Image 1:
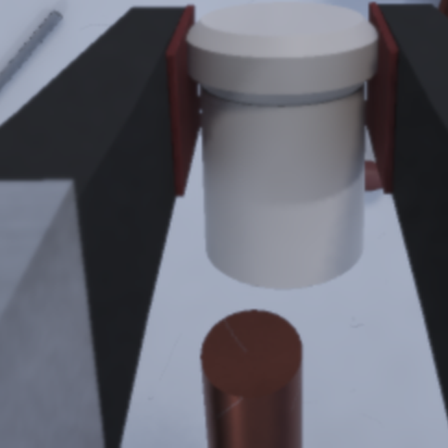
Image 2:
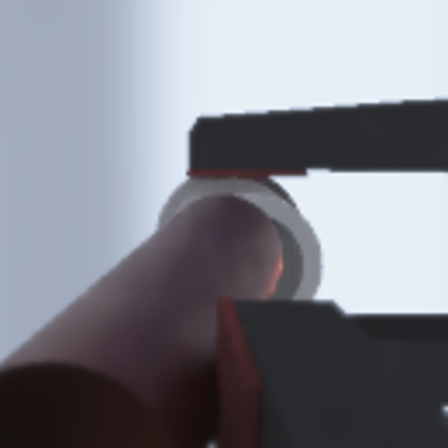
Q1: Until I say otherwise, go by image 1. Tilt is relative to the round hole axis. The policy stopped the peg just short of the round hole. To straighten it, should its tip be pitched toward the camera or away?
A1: Its tip should be pitched away from the camera.
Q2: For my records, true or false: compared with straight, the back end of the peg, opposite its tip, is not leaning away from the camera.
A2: False
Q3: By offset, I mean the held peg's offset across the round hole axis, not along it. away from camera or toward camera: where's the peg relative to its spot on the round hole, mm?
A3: away from camera, 6.2 mm
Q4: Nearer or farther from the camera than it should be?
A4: farther
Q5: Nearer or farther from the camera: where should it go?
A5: nearer
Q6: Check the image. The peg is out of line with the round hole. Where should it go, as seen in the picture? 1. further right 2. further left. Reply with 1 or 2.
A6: 1
